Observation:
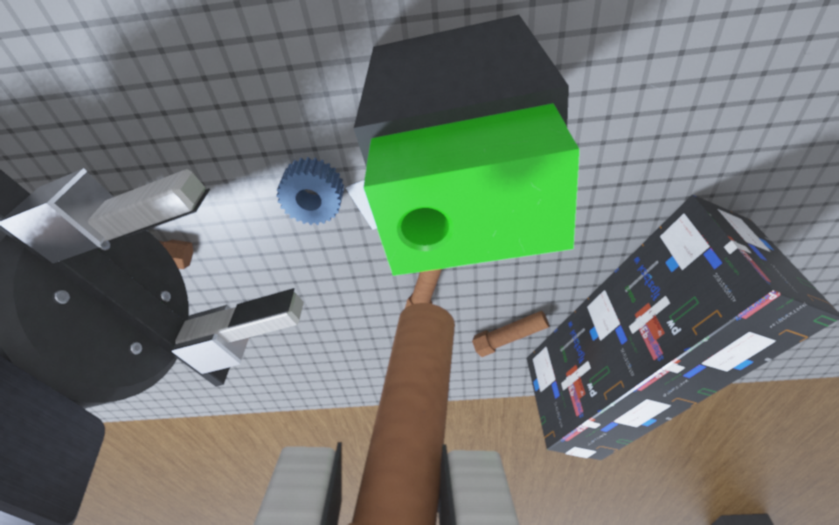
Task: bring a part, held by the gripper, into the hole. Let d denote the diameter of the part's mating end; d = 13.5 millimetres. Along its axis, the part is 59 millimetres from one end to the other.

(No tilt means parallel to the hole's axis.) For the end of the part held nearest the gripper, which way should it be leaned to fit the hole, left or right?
right
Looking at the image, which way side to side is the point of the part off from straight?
Right
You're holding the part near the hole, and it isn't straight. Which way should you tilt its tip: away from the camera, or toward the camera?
toward
